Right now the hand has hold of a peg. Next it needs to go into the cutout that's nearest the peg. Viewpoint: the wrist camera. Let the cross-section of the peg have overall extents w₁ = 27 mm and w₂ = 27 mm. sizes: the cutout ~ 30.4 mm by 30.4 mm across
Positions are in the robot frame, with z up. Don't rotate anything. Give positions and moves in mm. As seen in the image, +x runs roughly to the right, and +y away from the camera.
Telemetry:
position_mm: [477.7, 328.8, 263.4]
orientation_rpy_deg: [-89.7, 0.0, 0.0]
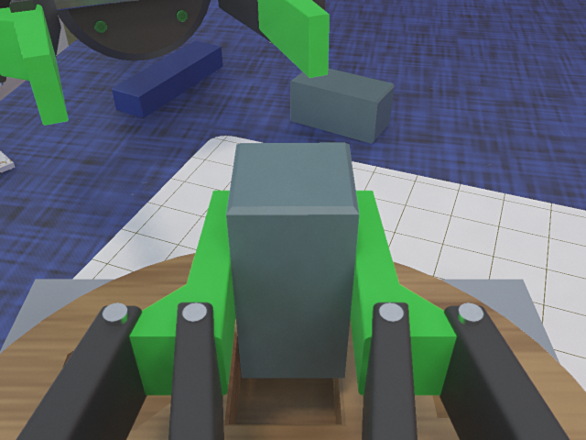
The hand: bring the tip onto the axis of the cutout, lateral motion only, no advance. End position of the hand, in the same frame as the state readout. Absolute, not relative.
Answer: [475.6, 325.1, 263.4]
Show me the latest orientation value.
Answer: [-89.7, 0.0, 0.0]
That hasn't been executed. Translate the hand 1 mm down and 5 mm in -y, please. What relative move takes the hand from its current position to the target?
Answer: [0.0, -5.0, -1.0]
